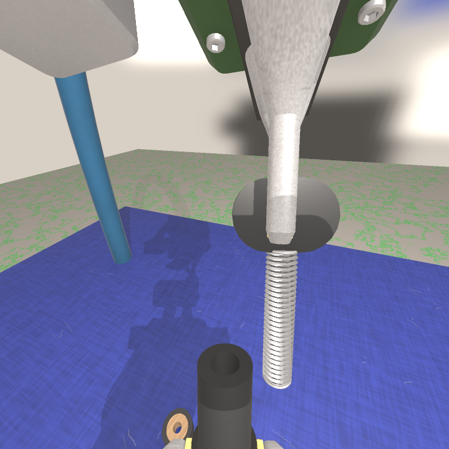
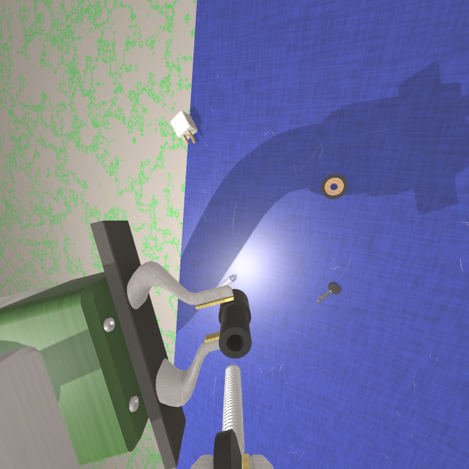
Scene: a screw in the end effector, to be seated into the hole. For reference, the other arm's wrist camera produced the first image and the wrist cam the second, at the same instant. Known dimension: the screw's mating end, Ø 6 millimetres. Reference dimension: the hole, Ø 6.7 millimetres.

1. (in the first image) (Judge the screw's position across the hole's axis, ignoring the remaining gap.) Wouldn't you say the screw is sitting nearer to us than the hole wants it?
Yes
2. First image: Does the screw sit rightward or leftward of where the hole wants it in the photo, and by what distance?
Rightward, 11.0 mm
